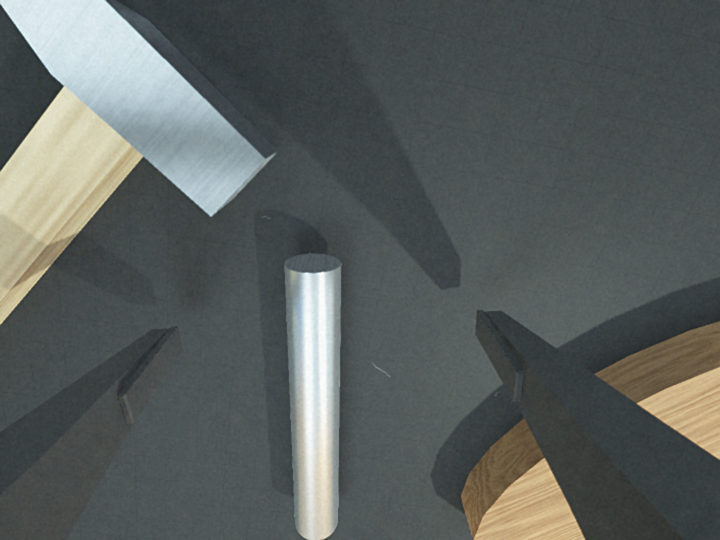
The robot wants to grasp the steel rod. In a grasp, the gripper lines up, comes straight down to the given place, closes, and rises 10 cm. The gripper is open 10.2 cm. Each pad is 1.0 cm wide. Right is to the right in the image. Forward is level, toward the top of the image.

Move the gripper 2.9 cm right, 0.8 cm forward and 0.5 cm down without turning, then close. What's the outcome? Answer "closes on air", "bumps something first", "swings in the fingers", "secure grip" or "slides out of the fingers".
swings in the fingers

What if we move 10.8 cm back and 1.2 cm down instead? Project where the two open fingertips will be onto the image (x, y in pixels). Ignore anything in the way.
(226, 526) and (444, 513)
